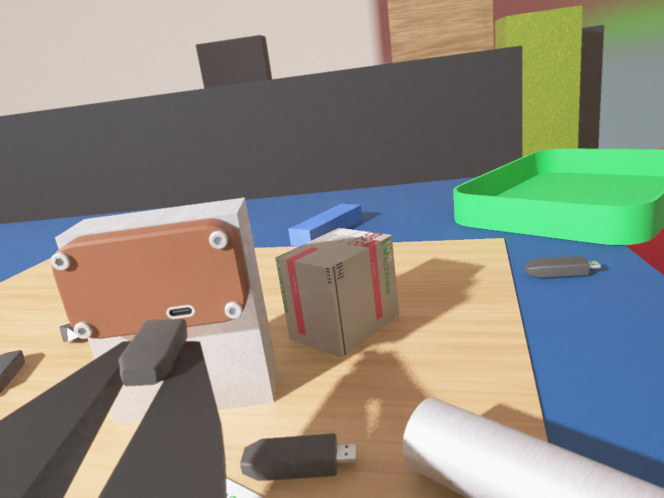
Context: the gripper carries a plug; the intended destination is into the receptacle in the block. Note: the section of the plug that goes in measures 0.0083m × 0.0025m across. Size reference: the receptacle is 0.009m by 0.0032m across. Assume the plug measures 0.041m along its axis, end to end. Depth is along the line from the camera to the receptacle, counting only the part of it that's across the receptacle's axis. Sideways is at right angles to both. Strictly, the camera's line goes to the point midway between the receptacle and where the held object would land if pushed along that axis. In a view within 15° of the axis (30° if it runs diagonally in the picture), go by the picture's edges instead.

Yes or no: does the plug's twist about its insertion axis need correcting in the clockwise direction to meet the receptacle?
No
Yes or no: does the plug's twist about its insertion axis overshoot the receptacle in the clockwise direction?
Yes
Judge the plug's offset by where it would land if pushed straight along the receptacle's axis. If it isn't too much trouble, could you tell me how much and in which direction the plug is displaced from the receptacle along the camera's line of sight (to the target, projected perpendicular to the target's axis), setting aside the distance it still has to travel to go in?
1.5 mm toward the camera
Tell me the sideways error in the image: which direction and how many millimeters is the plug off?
Left, 1.3 mm
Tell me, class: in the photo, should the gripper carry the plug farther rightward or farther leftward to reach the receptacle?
It should carry it farther rightward.
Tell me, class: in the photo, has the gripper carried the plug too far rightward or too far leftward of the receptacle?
It has carried it too far leftward.
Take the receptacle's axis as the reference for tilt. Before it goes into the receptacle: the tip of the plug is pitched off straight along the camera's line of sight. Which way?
Away from the lens
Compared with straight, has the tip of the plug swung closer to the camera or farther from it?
farther
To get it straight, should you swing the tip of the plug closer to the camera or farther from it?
closer
